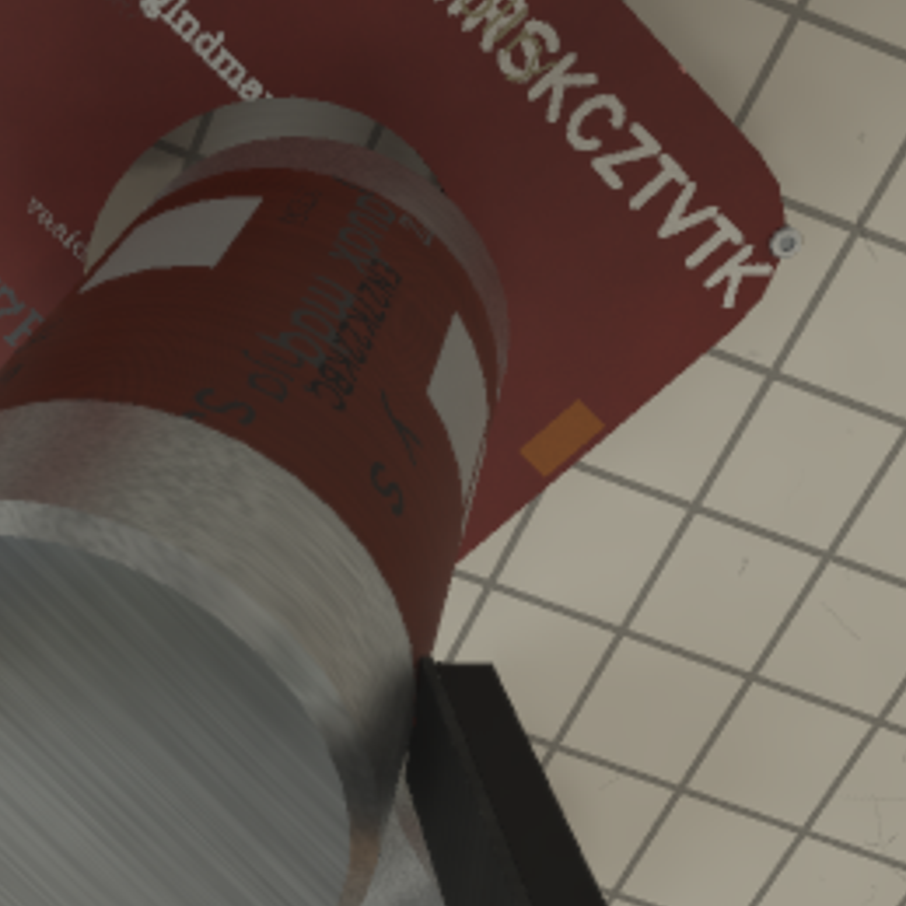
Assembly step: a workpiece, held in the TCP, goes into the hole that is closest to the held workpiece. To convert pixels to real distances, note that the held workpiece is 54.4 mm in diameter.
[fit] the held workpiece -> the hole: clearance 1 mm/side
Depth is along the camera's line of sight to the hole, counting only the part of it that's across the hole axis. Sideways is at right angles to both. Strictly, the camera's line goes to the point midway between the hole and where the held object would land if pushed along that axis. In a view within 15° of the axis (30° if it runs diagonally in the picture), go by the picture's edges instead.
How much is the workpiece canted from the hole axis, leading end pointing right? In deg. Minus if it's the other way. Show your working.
Leading end at (305, 324)
50 mm back along its center line: (203, 511)
If it were straight, that would be at (361, 458)
The difference has a component of 167.1 px left
At about 9.35 px/mm, that's 167.1 / 9.35 = 17.9 mm
Its back end leans asin(17.9 / 50) = 21° that way, so its leading end points right
Final answer: 21

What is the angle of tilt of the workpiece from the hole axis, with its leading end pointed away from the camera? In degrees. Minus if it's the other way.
-1

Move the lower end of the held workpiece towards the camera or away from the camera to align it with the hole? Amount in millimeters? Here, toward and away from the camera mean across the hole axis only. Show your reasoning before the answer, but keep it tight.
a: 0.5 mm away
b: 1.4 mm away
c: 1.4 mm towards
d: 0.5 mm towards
Leading end at (305, 324), hole at (272, 291)
Gap along the axis ≈ 16.4 mm
Pushed straight in, it lands at (292, 293)
Its miss has a component of 9.1 px away from the camera
Scale that way ≈ 6.48 px/mm
Offset = 9.1 / 6.48 = 1.4 mm
Final answer: c

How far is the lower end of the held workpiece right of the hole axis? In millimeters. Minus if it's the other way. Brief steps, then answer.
Leading end at (305, 324), hole at (272, 291)
Gap along the axis ≈ 16.4 mm
Pushed straight in, it lands at (292, 293)
Its miss has a component of 17.5 px right
Scale that way ≈ 6.86 px/mm
Offset = 17.5 / 6.86 = 2.6 mm
Final answer: 2.6

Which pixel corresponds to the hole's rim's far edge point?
(337, 454)

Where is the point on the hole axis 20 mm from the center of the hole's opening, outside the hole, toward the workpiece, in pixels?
(287, 329)

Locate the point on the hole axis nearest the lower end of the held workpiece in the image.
(284, 322)
